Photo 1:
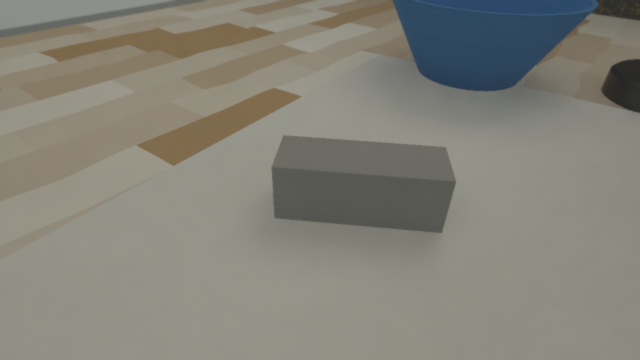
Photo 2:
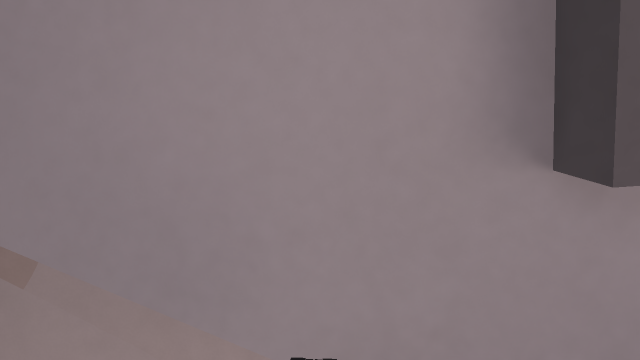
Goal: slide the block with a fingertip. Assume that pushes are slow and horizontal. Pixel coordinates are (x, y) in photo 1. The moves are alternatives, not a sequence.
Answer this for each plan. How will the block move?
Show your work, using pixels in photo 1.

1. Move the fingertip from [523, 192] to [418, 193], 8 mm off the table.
Center of mass: [360, 182]
The line of the push goes through the center of mass.
That leaves almost no lever to turn it.
Answer: It slides along with almost no turn.

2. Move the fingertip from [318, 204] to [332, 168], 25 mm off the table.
Center of mass: [360, 182]
Looking along the push, its line passes 13 mm left of the center of mass.
Pushing on the left turns it clockwise.
Answer: It slides, and turns clockwise by about 20° (seen from above).

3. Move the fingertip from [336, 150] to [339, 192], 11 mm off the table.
Center of mass: [360, 182]
Looking along the push, its line passes 10 mm right of the center of mass.
Pushing on the right turns it counterclockwise.
Answer: It slides, and turns counterclockwise by about 30° (seen from above).
